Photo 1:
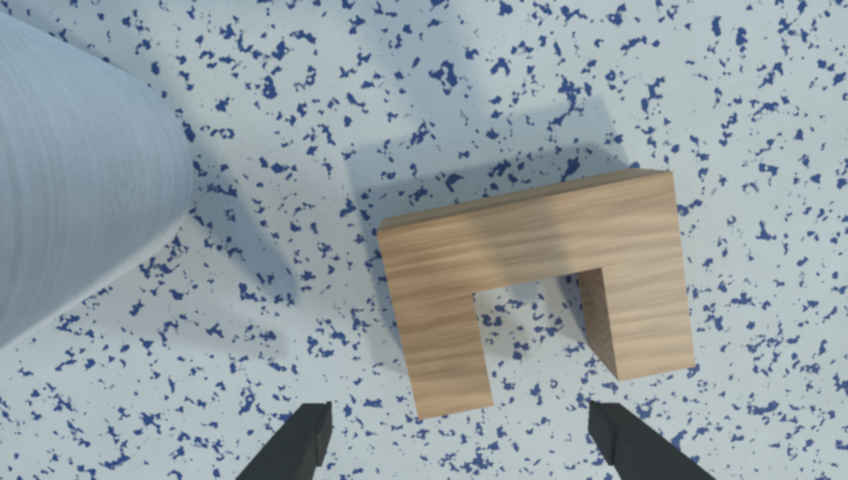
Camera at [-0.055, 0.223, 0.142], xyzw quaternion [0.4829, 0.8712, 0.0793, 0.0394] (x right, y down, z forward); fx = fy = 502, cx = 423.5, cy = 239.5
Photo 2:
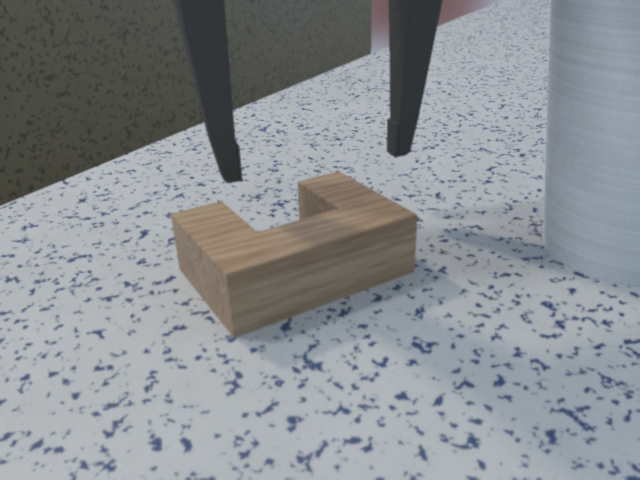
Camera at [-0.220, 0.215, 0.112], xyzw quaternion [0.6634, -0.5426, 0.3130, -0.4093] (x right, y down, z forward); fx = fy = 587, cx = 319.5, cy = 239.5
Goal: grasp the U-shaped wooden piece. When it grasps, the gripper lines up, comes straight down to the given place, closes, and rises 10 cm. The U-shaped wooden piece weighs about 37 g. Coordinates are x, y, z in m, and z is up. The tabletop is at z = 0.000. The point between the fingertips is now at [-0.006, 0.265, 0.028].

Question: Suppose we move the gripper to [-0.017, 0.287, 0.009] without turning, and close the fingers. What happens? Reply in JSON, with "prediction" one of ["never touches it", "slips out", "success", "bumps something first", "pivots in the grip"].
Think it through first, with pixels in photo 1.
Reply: Open fingertips: [430, 387] and [649, 387]
Their height above the table: 0.009 m
Way in: a finger hits the U-shaped wooden piece at [430, 416].
Answer: {"prediction": "bumps something first"}

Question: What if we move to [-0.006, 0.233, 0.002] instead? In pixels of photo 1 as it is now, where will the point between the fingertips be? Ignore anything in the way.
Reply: [361, 314]
